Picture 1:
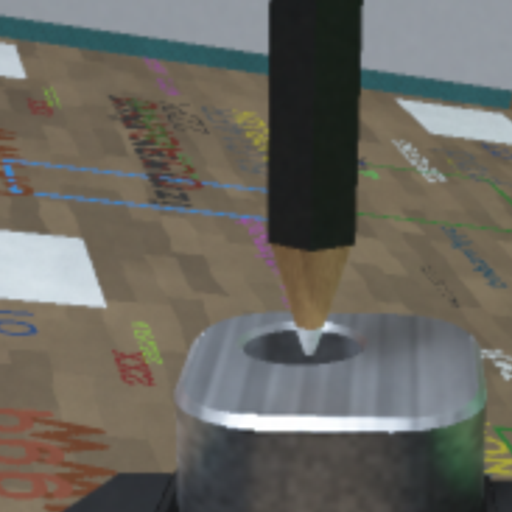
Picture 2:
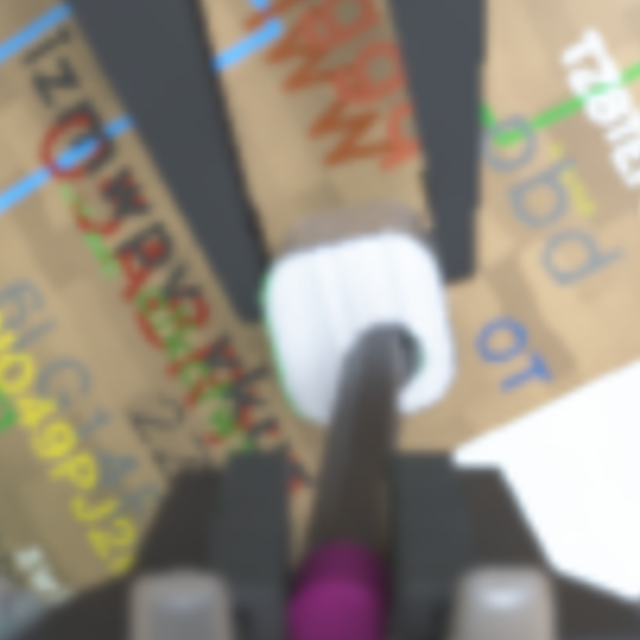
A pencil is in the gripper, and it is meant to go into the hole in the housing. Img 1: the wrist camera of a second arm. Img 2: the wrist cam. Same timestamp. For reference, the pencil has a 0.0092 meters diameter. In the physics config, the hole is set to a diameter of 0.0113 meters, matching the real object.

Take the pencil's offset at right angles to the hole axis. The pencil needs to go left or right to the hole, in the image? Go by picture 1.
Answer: Left
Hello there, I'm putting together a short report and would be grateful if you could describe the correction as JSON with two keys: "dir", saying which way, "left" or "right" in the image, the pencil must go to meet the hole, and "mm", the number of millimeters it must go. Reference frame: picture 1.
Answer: {"dir": "left", "mm": 0.7}
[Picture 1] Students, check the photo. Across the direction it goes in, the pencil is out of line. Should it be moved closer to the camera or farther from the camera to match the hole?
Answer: Farther
